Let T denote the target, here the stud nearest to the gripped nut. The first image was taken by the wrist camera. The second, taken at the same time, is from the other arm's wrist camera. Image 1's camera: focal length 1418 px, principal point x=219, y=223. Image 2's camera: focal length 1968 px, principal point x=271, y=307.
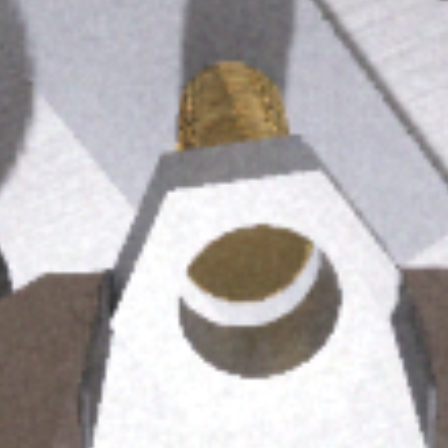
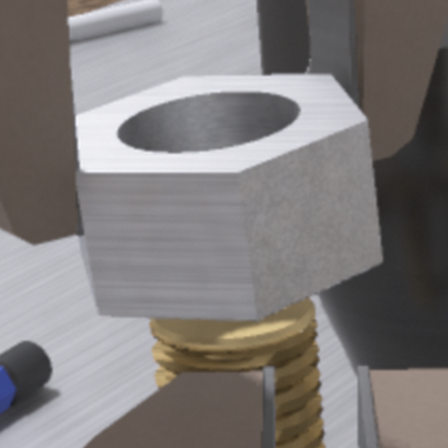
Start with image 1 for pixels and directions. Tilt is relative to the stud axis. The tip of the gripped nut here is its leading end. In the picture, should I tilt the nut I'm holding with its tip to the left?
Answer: No

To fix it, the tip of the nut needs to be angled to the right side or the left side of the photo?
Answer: It needs to be angled to the right side.
